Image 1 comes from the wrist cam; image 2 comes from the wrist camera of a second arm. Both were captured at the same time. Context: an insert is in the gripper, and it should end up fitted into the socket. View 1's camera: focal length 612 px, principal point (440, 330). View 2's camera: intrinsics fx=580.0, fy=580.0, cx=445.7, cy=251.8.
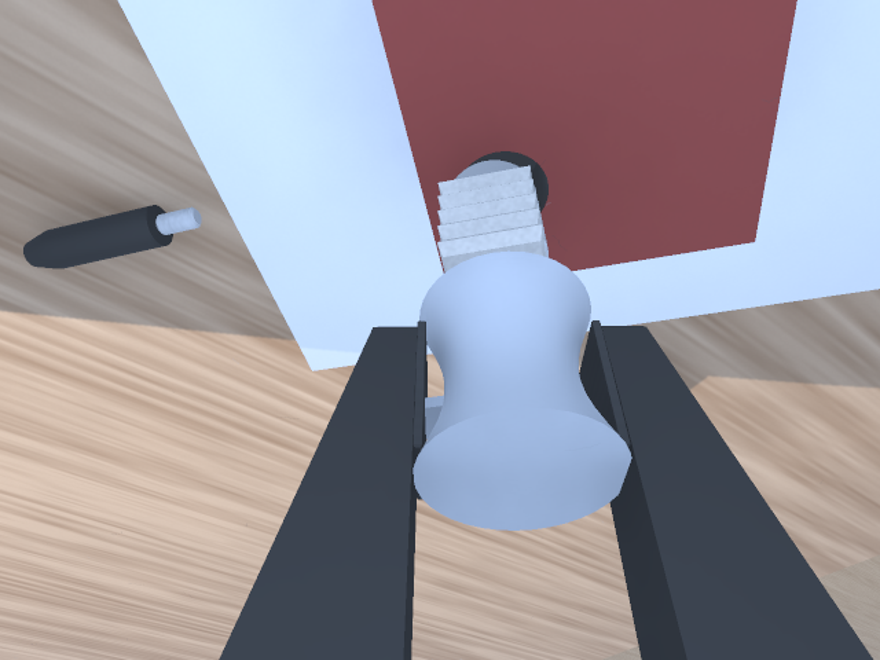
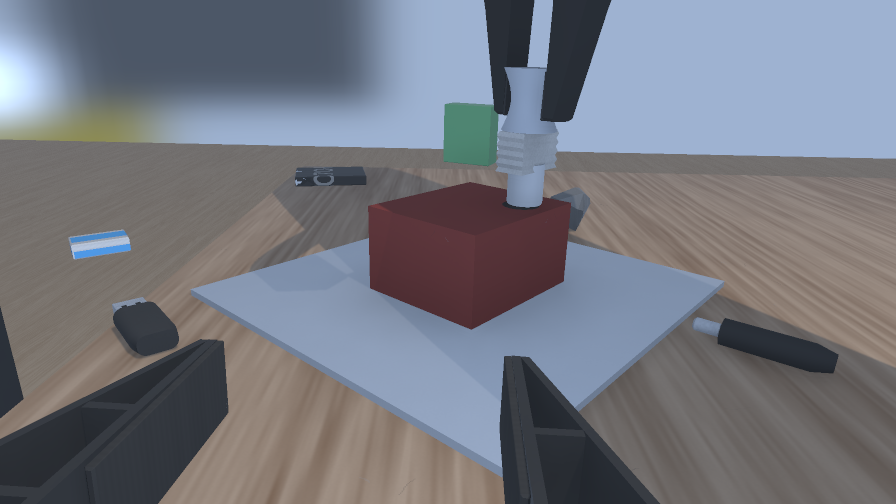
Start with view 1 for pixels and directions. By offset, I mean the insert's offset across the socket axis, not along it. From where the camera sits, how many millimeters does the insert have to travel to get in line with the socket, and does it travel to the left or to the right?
2.0 mm, to the right
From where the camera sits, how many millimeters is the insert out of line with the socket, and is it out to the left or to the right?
2.0 mm, to the left
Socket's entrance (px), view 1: (502, 194)
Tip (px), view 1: (491, 198)
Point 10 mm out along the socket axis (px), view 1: (506, 224)
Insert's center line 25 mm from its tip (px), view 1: (500, 285)
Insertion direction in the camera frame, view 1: [0.00, -0.69, 0.72]
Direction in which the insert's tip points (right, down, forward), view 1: [0.00, -0.69, 0.72]
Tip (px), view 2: (524, 202)
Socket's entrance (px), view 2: (520, 204)
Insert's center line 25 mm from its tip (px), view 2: (527, 148)
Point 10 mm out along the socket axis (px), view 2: (522, 183)
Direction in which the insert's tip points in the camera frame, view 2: [-0.02, 0.94, 0.33]
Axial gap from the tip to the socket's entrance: 1.4 mm
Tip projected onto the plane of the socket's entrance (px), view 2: (523, 205)
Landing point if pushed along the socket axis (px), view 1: (491, 194)
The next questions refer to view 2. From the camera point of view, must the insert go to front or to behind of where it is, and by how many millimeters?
To behind, 1.4 mm
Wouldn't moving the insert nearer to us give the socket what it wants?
No
